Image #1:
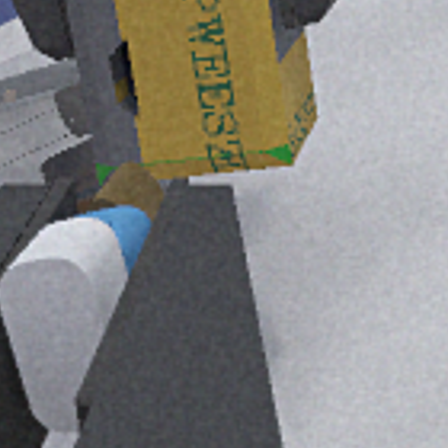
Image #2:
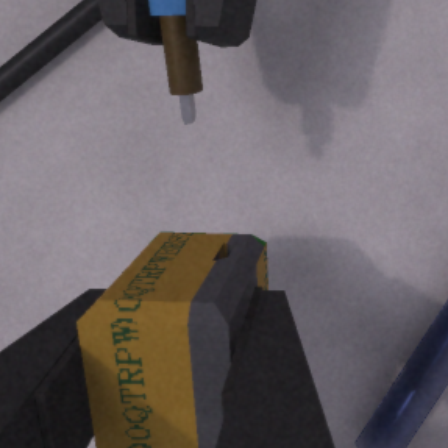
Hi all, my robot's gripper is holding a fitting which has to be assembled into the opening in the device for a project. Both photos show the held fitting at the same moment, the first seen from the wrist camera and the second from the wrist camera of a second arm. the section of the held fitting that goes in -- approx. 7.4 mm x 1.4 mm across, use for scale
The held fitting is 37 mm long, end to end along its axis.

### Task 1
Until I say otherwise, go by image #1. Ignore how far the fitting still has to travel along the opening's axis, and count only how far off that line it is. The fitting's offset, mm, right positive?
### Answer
7.3 mm

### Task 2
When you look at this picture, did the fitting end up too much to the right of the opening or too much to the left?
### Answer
right

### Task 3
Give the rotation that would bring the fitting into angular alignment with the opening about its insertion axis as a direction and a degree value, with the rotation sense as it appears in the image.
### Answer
clockwise 5.2 deg

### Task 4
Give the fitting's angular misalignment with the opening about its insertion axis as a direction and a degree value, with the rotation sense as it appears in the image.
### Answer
anticlockwise 5.2 deg

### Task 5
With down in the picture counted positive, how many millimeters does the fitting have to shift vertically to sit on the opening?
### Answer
-7.9 mm

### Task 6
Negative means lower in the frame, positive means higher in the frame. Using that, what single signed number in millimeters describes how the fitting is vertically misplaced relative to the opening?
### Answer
-7.9 mm

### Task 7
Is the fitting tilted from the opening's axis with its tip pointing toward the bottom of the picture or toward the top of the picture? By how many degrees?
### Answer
0.3° down

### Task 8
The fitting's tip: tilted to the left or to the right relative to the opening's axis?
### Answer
left

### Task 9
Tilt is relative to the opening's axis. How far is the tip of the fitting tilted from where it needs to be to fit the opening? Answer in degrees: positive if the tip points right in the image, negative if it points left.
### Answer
-2.8°
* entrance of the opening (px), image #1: (123, 80)
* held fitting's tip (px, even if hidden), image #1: (153, 203)
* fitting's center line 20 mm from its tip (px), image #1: (109, 270)
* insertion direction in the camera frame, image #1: [-0.04, -0.25, 0.97]
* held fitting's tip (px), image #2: (190, 121)
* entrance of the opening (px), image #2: (224, 251)
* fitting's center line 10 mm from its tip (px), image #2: (183, 62)
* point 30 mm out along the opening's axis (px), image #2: (213, 73)
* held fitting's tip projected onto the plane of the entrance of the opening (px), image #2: (199, 234)
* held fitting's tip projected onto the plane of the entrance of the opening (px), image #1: (195, 150)
